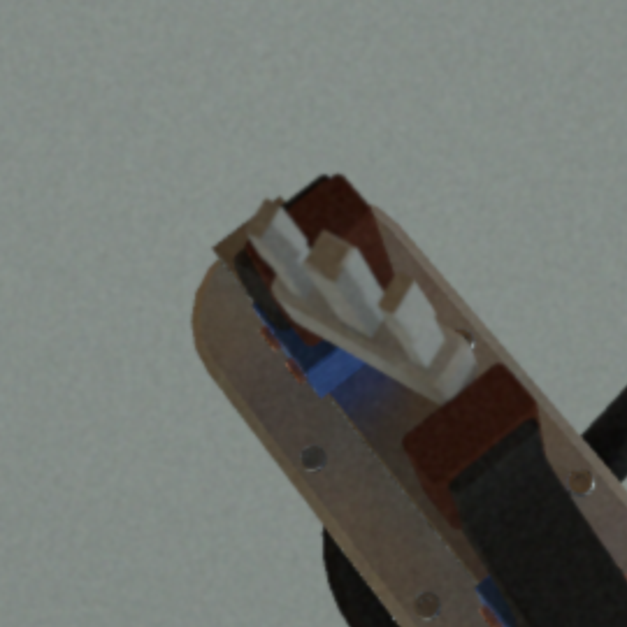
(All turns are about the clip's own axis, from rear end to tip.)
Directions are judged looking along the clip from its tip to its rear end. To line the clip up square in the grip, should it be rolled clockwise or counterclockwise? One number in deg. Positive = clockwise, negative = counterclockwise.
20.3

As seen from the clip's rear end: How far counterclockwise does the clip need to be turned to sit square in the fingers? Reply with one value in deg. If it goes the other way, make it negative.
20.3

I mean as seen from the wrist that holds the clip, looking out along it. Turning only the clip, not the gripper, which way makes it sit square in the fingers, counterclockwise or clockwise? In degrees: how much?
20.3° counterclockwise

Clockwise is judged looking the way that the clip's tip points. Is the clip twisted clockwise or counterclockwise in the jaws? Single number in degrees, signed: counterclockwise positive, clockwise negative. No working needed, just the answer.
-20.3

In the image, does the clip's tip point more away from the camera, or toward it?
Toward
